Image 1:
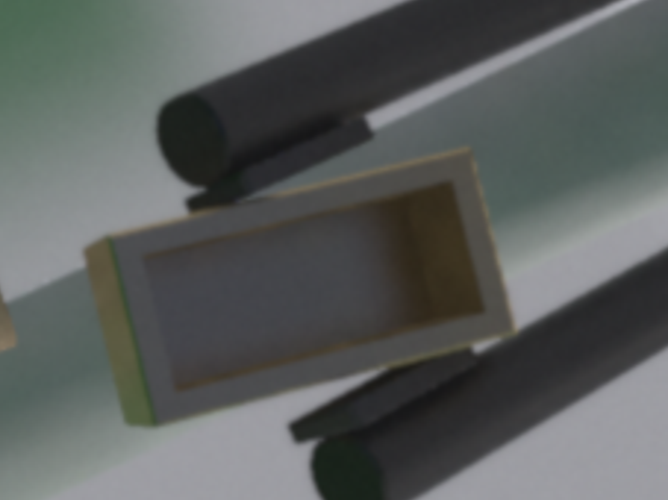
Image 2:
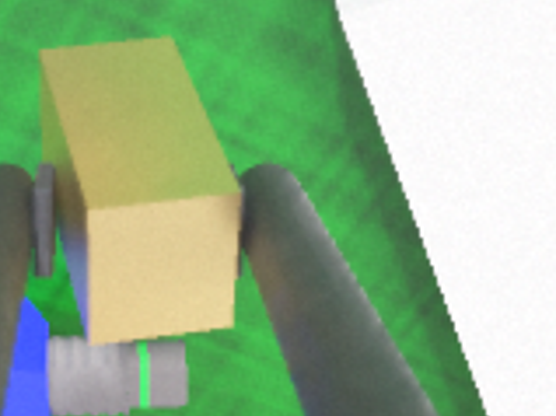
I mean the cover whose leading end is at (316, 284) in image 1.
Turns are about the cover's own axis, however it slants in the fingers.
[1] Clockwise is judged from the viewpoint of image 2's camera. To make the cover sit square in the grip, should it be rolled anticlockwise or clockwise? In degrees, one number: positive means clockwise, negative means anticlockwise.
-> 11
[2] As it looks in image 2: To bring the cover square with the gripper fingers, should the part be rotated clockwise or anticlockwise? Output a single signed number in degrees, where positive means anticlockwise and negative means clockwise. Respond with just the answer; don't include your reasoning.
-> -11
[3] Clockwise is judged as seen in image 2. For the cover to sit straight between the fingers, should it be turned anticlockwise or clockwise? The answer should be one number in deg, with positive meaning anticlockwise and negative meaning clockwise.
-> -11
